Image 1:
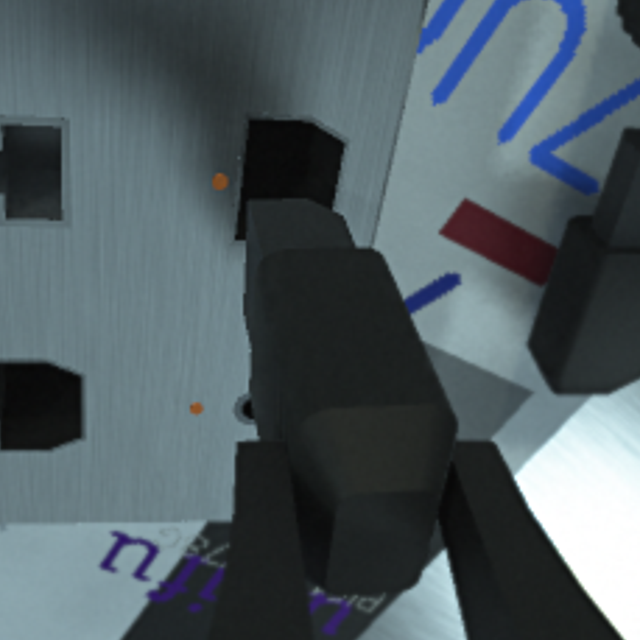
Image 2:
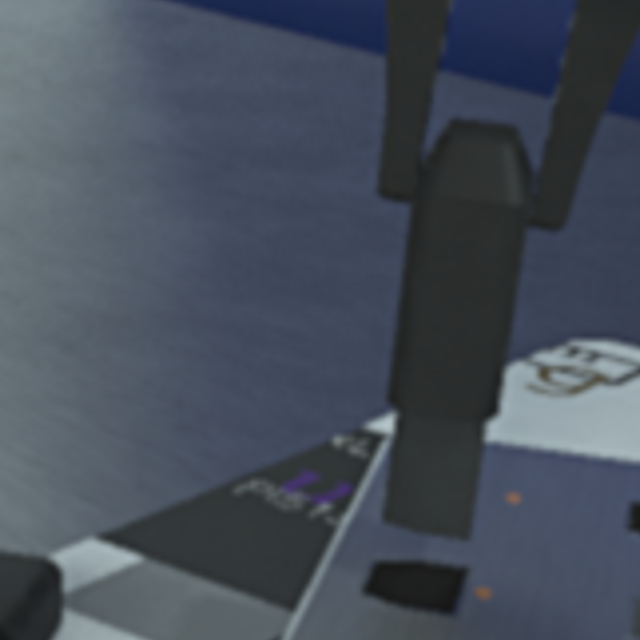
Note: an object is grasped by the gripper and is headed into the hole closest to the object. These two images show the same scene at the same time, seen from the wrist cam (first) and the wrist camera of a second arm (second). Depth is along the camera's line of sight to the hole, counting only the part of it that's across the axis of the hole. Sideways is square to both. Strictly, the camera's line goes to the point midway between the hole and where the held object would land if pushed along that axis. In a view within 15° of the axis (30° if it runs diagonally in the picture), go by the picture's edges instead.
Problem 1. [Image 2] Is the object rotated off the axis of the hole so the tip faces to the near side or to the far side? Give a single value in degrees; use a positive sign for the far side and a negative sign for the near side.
0
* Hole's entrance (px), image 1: [289, 183]
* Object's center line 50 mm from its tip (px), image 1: [379, 543]
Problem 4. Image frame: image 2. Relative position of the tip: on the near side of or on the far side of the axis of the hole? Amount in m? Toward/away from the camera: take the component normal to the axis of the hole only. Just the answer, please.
Far side, 0.0060 m
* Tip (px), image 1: [291, 256]
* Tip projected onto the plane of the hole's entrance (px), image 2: [422, 567]
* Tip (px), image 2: [428, 513]
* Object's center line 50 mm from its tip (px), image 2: [481, 132]
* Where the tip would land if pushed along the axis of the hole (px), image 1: [281, 227]
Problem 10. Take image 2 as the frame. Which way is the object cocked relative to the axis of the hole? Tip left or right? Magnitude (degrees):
Left, 1°
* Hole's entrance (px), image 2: [414, 584]
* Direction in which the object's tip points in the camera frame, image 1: [-0.09, -0.66, 0.74]
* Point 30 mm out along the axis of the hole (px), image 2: [439, 365]
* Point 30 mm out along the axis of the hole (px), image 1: [339, 309]
